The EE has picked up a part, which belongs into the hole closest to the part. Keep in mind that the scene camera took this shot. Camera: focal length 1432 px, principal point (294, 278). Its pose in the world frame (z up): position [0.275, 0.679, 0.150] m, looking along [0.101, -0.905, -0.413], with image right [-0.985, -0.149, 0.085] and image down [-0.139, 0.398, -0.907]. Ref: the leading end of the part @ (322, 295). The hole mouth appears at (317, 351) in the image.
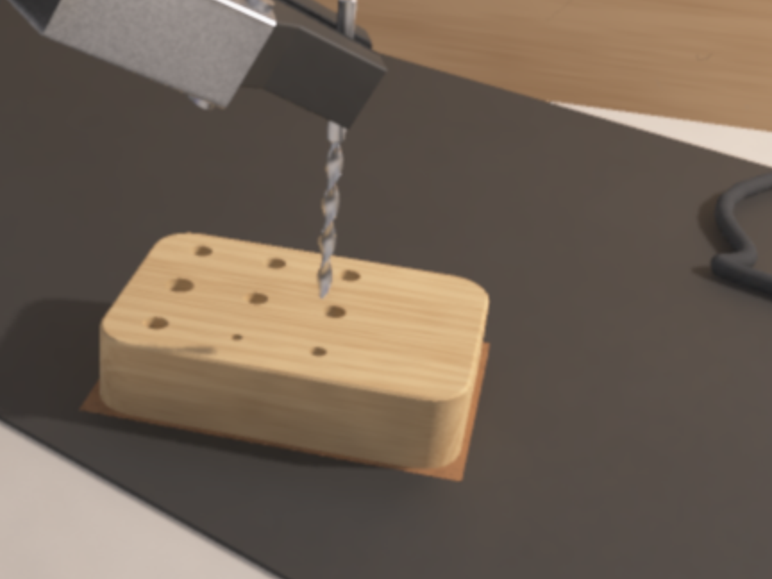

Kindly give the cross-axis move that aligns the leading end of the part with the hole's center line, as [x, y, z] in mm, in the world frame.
[0.0, -1.1, 0.1]
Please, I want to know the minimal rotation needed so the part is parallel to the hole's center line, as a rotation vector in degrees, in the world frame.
[2, 0, 0]
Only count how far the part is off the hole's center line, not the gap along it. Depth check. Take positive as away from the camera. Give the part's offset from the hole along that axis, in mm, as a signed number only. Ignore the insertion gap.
-1.1
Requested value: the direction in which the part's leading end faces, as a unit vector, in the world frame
[-0.01, -0.10, -1.00]
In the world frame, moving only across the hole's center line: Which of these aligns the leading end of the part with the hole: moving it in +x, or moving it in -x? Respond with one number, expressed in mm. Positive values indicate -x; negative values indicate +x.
0.0
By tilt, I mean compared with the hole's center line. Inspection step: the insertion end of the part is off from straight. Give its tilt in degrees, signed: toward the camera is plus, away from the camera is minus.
-2°
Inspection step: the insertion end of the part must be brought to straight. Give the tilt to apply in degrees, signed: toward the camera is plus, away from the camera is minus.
2°
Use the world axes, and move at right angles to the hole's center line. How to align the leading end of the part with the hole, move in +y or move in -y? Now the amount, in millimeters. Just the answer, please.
-y, 1.1 mm
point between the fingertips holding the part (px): (356, 78)
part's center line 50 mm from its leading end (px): (342, 55)
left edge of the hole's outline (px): (308, 350)
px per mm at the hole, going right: 5.0
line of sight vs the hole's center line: 59°
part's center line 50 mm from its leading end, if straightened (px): (344, 52)
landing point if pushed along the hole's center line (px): (317, 354)
